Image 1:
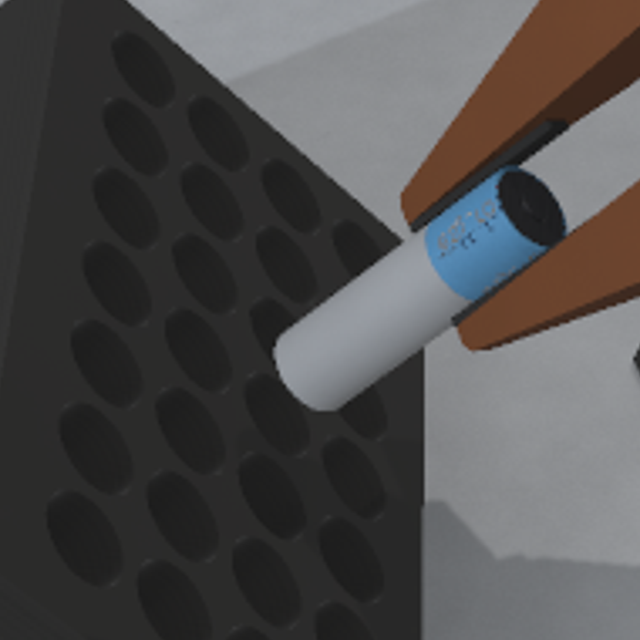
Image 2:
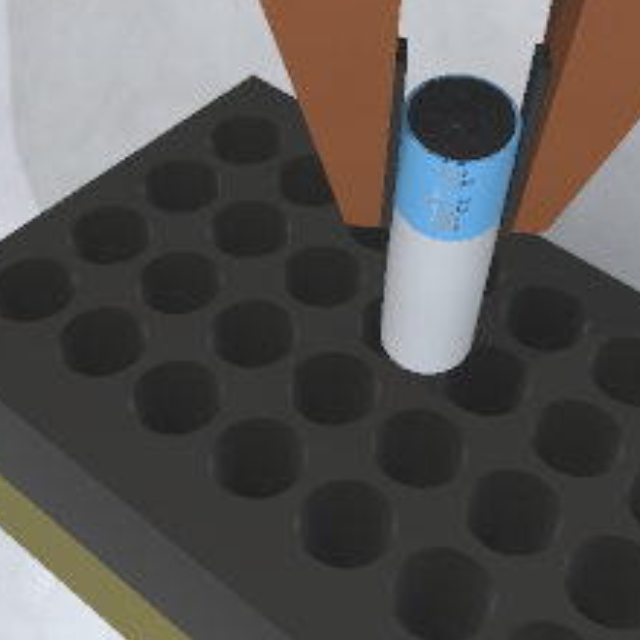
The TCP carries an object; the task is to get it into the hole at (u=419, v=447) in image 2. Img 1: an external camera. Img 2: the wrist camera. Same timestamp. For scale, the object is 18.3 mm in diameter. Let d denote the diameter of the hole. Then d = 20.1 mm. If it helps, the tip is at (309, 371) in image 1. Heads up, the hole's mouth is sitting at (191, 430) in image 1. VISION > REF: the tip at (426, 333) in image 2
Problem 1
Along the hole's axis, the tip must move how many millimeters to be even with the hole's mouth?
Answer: 24.6 mm
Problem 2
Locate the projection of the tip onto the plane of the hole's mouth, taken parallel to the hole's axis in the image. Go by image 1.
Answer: (219, 429)
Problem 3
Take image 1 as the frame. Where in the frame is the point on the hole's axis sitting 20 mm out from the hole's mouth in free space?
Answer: (264, 382)
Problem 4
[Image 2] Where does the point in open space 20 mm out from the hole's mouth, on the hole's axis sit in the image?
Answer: (426, 388)
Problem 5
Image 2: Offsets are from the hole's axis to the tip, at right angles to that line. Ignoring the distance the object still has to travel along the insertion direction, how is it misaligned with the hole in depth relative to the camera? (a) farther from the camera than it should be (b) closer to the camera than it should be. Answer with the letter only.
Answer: a
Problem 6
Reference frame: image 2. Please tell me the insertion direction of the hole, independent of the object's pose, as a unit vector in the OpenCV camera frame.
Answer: [-0.04, 0.67, 0.74]
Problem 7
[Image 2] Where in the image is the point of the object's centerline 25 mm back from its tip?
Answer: (437, 264)
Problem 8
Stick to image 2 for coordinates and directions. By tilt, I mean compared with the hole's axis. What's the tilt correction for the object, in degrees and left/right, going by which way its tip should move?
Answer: 2° right
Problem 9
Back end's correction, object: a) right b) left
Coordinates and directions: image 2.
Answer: b
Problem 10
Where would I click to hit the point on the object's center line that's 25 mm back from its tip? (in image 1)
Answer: (391, 310)
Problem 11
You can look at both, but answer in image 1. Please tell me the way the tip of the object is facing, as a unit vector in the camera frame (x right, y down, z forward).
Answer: [-0.60, 0.52, 0.61]
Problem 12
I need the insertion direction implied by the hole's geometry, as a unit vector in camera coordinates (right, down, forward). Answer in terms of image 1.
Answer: [-0.71, 0.52, 0.48]
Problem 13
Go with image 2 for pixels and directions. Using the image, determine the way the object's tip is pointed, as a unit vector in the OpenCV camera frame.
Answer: [-0.05, 0.53, 0.84]
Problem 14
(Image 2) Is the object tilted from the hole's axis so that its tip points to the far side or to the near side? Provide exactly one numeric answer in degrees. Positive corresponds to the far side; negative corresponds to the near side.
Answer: 10
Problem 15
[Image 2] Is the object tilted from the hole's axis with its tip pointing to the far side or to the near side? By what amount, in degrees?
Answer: 10° to the far side
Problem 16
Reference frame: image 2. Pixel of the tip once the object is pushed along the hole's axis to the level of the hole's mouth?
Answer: (418, 407)
